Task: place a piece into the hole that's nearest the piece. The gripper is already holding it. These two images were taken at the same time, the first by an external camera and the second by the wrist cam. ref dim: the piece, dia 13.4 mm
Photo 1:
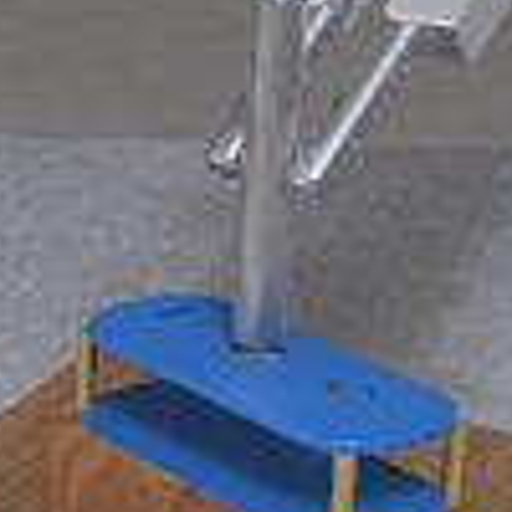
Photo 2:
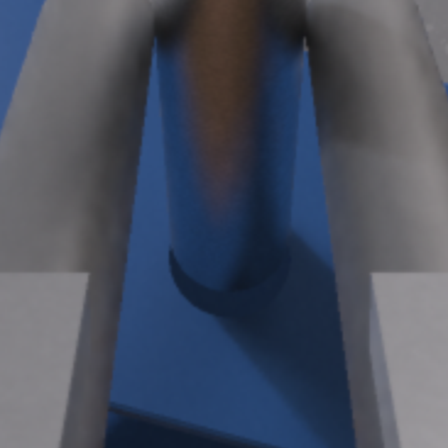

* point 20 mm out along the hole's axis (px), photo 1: (264, 273)
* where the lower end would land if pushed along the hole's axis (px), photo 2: (229, 245)
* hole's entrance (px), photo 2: (229, 256)
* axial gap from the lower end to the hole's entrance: 2.1 mm
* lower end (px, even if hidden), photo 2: (229, 238)

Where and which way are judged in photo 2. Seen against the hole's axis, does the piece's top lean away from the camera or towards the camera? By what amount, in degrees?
0°
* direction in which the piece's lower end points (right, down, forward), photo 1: [-0.03, 0.95, 0.32]
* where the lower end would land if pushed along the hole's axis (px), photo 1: (256, 351)

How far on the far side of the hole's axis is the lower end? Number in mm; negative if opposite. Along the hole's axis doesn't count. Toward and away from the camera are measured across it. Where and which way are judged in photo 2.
1.2

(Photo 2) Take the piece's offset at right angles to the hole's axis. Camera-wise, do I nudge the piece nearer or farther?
nearer
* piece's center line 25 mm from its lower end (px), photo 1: (263, 247)
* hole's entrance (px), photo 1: (259, 350)
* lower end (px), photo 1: (256, 343)
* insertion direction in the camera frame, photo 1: [-0.03, 0.95, 0.32]
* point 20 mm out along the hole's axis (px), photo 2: (230, 179)
